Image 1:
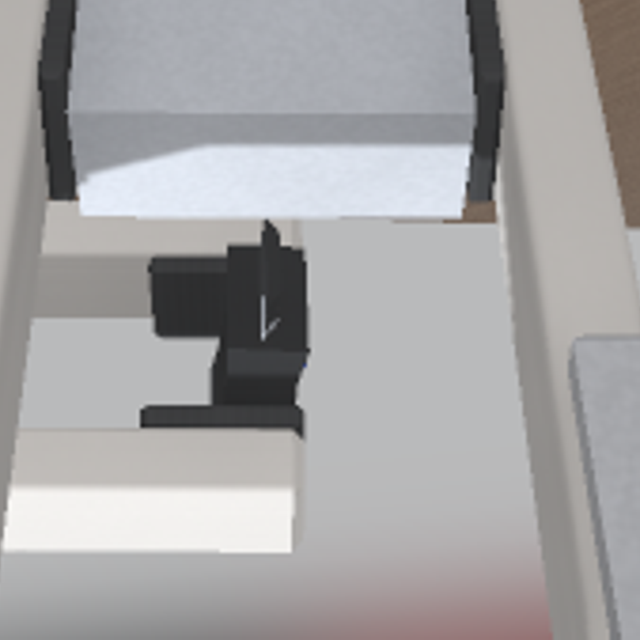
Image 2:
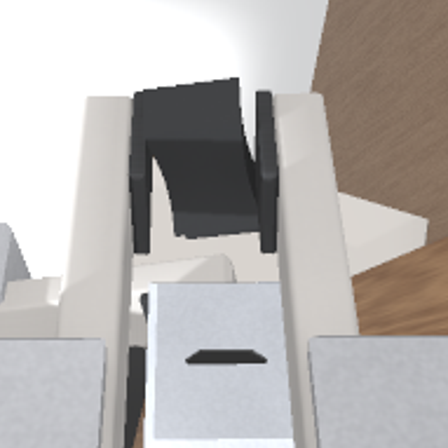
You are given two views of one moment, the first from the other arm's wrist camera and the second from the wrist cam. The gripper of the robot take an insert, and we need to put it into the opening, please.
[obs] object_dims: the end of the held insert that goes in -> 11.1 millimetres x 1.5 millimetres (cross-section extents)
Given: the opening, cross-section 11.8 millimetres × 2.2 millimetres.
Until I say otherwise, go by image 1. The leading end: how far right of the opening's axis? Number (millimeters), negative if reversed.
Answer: 0
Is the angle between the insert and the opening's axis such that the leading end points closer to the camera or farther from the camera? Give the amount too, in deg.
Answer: 10 degrees farther
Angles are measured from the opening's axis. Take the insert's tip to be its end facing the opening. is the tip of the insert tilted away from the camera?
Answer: yes
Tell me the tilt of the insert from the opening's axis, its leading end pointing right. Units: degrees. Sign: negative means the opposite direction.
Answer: 6
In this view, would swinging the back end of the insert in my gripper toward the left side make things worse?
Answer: Yes
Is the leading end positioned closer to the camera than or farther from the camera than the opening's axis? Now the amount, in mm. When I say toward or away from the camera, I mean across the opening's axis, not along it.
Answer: 0 mm
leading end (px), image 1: (273, 261)
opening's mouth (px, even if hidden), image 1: (270, 99)
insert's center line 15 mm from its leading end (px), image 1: (257, 359)
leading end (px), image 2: (225, 231)
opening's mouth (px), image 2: (226, 356)
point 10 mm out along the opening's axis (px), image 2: (226, 313)
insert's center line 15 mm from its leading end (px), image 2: (206, 161)
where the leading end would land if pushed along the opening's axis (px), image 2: (226, 354)
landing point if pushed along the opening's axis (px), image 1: (273, 99)
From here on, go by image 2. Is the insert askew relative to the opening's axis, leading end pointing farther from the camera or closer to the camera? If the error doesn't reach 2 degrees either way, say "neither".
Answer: farther
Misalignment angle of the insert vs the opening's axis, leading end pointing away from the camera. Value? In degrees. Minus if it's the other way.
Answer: 6
